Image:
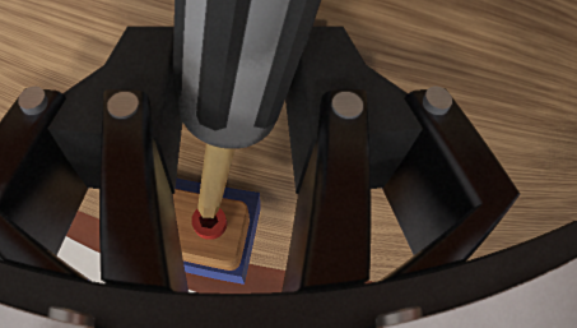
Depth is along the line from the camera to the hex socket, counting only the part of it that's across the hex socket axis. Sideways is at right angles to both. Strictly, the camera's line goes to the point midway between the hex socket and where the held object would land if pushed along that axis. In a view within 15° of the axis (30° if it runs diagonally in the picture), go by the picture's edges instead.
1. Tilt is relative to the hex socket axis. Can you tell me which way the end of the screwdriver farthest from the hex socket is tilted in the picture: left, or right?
Right
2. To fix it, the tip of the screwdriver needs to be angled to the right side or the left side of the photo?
It needs to be angled to the right side.
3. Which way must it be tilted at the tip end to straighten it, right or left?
right
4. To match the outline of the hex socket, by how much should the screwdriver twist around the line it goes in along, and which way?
Clockwise, 12°.
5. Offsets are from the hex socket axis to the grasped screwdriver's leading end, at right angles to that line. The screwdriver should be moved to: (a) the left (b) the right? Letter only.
a
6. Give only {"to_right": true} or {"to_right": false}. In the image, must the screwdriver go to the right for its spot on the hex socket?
{"to_right": false}
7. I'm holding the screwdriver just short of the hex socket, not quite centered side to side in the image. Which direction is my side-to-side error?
Rightward.
